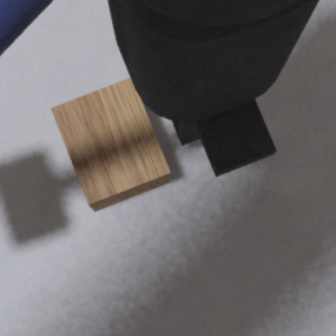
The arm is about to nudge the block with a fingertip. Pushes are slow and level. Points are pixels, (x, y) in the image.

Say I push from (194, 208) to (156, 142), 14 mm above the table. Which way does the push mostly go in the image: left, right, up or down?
up

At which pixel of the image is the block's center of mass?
(112, 146)

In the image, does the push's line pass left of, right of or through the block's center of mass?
Right of it

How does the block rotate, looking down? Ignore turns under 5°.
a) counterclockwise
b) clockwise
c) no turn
a
